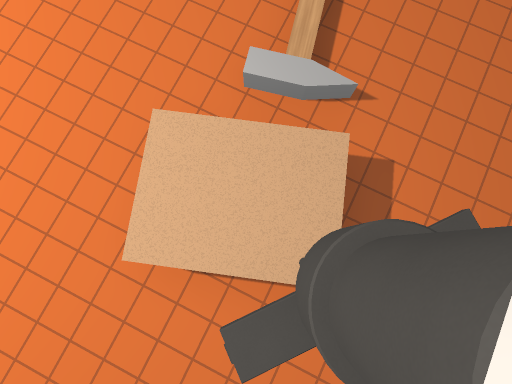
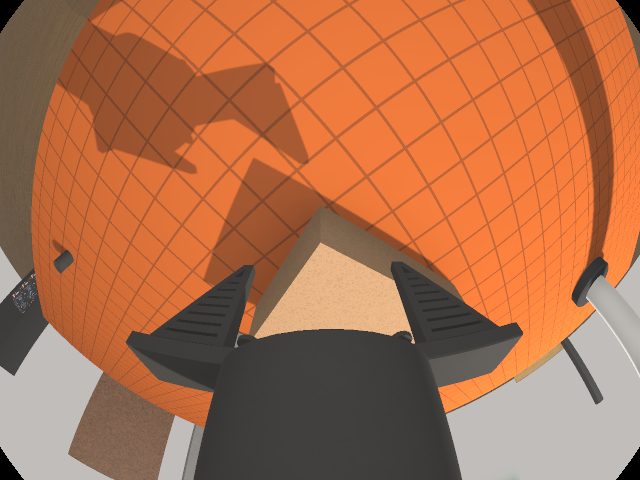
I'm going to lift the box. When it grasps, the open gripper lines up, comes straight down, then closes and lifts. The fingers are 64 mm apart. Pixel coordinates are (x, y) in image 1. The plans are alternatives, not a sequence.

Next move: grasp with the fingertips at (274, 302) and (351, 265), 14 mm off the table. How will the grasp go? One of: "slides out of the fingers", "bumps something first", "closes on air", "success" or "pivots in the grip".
slides out of the fingers

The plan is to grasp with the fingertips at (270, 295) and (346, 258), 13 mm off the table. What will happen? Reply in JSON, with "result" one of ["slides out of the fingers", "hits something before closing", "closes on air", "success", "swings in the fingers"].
{"result": "slides out of the fingers"}

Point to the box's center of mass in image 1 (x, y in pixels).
(241, 199)
